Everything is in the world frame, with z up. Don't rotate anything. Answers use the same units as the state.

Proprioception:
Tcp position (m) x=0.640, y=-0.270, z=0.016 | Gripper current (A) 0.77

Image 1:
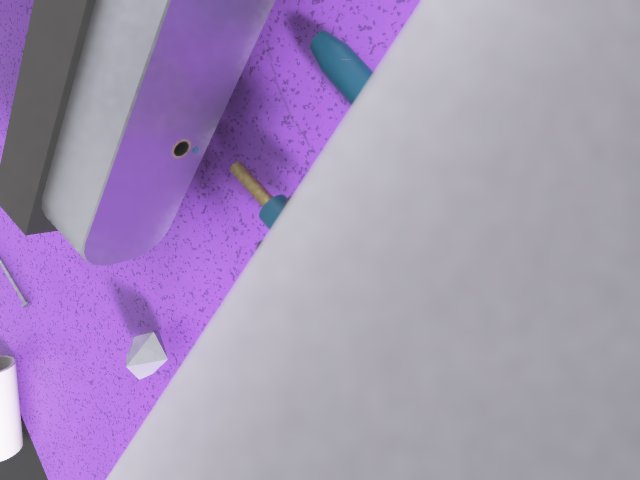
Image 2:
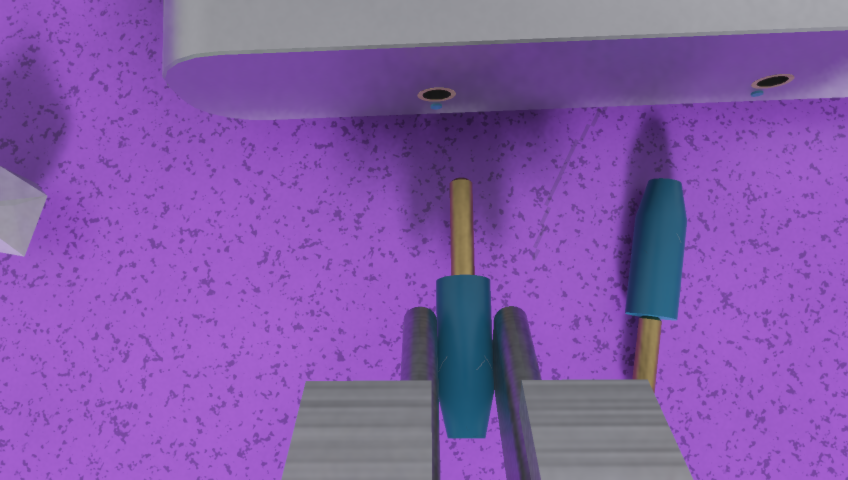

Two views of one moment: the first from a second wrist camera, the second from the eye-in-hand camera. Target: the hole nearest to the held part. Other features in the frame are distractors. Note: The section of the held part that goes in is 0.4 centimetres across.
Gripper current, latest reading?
0.77 A
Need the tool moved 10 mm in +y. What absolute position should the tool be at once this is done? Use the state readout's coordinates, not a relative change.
x=0.640, y=-0.260, z=0.016
